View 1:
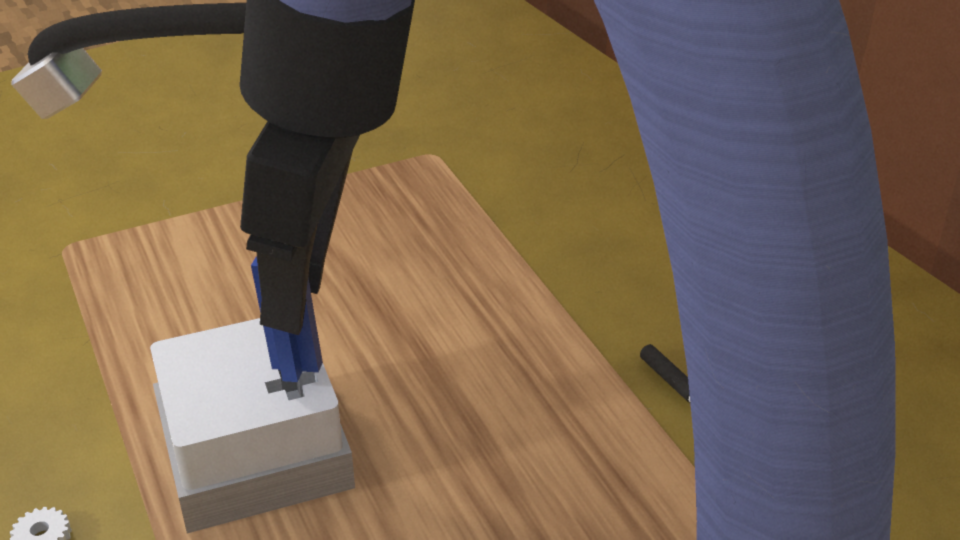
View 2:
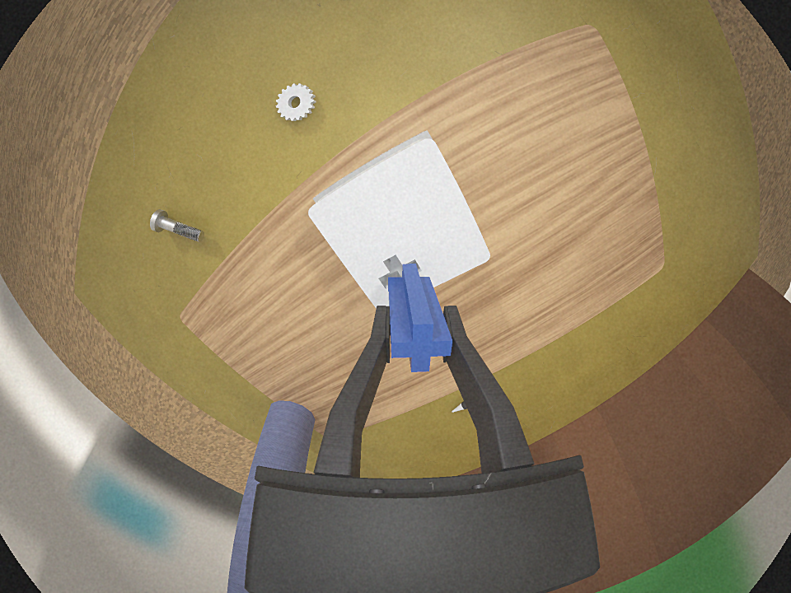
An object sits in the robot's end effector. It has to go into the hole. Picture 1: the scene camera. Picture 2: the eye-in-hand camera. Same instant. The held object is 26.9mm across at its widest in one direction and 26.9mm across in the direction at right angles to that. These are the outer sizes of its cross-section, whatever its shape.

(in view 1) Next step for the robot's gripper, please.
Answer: Tilt the object's rear end 3 degrees to the right and 4 degrees nearer to the camera, pivoting on its leading end. Roll it 30 degrees anticlockwise, as seen from its rear end. Move the object 4.3 mm to the left and 4.3 mm nearer to the camera. Then push it straight in.

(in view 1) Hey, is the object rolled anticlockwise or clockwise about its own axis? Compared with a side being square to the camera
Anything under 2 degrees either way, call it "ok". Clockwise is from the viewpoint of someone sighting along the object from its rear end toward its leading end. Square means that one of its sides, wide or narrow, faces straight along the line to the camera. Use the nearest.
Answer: Clockwise
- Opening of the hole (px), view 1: (291, 381)
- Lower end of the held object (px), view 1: (297, 366)
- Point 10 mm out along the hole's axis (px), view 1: (289, 368)
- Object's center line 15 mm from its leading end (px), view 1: (293, 344)
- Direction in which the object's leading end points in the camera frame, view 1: [0.06, 0.82, 0.57]
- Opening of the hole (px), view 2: (399, 274)
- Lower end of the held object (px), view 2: (408, 283)
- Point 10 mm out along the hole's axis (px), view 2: (400, 281)
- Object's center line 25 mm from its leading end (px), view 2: (412, 301)
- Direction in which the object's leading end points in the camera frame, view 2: [-0.04, -0.48, 0.88]
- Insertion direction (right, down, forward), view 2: [0.00, -0.54, 0.84]
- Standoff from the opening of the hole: 7.2 mm
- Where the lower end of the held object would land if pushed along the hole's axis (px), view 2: (408, 277)
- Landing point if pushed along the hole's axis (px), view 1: (298, 375)

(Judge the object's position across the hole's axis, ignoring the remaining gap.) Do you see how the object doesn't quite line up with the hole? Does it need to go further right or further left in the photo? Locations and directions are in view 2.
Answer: It needs to go further left.
